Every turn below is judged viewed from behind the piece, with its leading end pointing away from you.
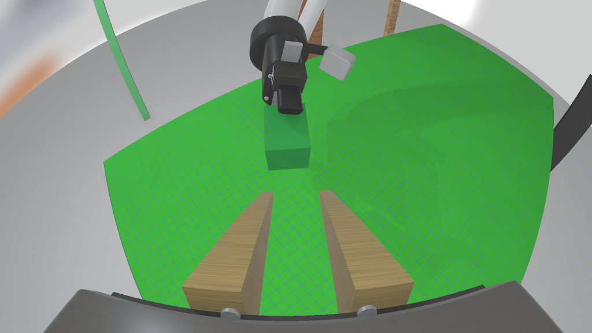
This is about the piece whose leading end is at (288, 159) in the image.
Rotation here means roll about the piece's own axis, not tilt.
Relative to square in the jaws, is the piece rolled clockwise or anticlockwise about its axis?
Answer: Clockwise
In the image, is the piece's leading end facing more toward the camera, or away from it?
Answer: Toward
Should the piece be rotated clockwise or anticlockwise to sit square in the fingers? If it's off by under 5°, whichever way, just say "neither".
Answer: Anticlockwise
